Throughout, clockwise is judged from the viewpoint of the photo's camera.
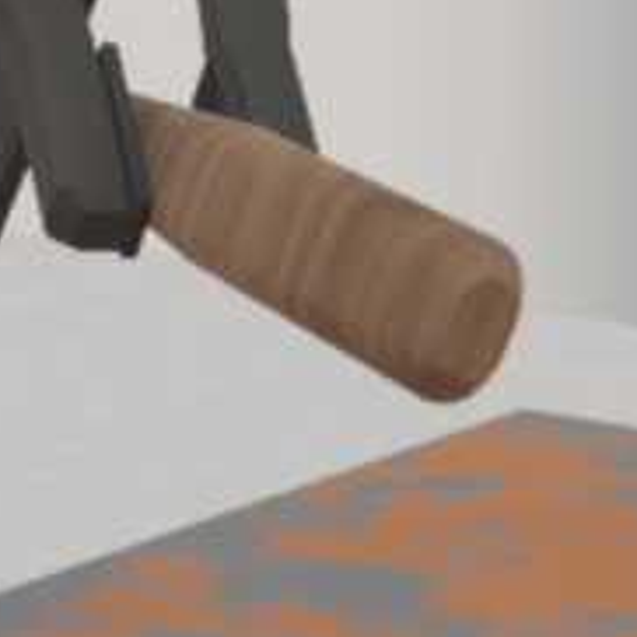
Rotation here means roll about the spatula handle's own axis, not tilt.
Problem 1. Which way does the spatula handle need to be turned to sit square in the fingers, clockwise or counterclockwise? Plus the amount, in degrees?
20° counterclockwise

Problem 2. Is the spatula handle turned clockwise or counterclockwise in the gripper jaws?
clockwise
